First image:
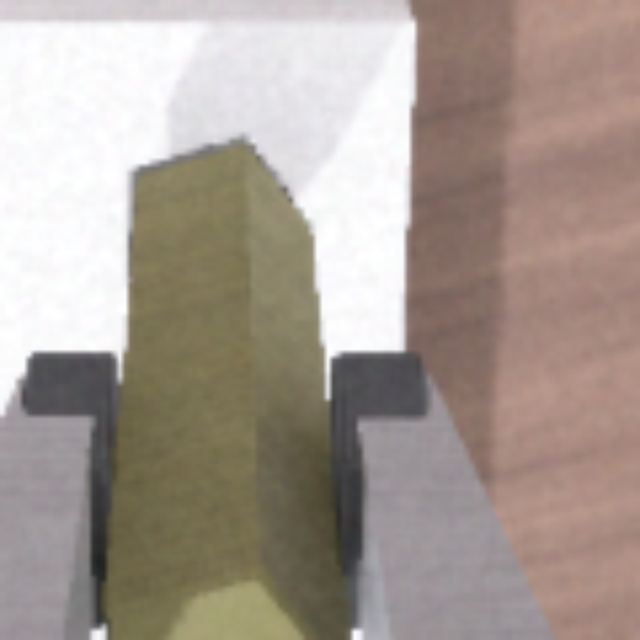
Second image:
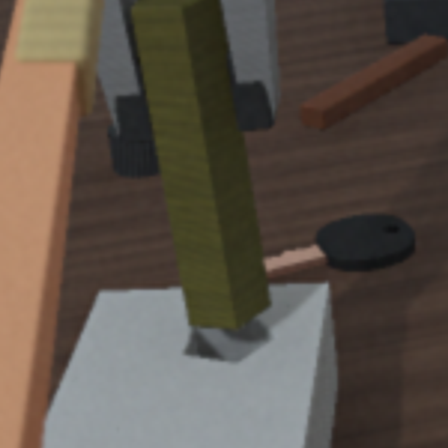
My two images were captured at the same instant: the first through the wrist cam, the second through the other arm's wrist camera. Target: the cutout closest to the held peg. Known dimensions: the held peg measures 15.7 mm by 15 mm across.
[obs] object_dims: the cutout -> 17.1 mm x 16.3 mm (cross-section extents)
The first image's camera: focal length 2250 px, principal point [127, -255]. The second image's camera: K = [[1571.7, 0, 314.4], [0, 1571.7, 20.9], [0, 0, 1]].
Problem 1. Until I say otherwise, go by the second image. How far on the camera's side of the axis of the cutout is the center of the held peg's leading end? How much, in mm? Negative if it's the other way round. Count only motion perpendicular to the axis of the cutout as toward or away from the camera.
-2

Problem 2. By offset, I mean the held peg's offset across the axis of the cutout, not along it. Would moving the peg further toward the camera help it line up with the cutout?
Yes

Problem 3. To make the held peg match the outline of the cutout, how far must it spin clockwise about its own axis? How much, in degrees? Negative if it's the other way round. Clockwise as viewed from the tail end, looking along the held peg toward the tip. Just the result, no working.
1

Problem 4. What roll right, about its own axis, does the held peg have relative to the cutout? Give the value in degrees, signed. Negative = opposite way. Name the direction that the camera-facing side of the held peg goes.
1

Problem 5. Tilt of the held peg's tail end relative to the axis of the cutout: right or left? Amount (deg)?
left, 3 deg

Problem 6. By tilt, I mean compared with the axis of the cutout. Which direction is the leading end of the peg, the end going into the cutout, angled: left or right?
right

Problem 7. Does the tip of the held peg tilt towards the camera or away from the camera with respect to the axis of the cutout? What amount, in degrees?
towards, 2 deg
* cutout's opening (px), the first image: [211, 226]
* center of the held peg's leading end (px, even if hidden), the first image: [216, 226]
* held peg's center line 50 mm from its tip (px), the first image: [216, 565]
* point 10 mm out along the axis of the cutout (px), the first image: [217, 281]
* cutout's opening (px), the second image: [228, 337]
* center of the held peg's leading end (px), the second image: [228, 312]
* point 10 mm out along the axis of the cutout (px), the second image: [222, 289]
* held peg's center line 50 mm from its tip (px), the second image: [184, 60]
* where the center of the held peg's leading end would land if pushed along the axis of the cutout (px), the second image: [230, 331]
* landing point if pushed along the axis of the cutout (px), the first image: [214, 204]
